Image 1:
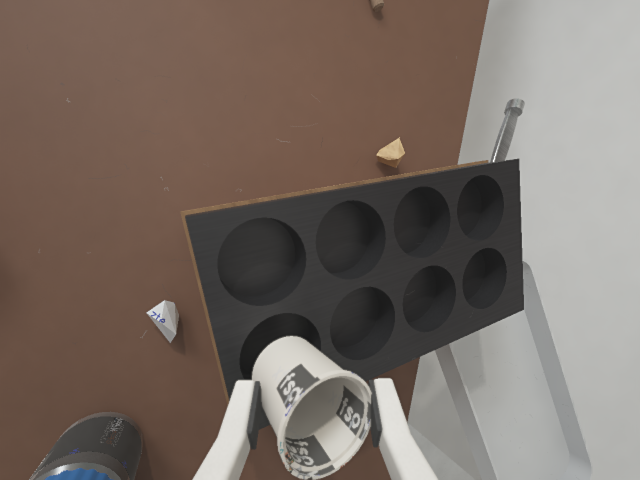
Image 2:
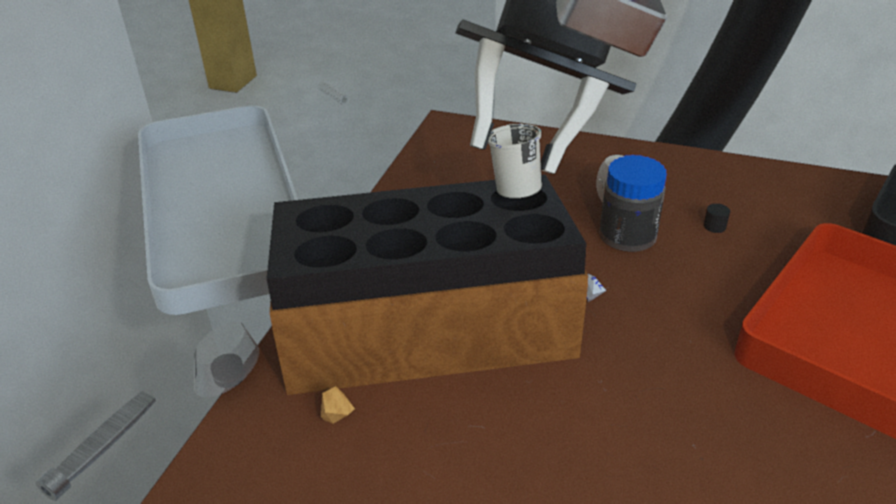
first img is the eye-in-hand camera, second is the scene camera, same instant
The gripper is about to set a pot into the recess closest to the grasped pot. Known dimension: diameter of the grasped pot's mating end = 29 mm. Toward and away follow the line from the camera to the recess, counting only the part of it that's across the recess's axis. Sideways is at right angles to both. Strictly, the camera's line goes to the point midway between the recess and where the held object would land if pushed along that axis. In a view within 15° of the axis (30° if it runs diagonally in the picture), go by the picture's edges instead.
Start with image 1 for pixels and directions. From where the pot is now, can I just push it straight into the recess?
No. Tilt the pot's rear end 4.9° left and 2.8° closer to the camera, pivoting on its leading end. Move the pot 3.7 mm closer to the camera. Then guide it straight in.
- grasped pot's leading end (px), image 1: (285, 369)
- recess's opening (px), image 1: (282, 353)
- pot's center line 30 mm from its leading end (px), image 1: (319, 411)
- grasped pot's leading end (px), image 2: (519, 187)
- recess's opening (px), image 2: (519, 197)
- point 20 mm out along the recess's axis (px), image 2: (519, 169)
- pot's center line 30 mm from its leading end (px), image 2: (514, 145)
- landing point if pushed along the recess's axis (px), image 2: (519, 194)
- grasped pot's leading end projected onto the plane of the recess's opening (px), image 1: (281, 363)
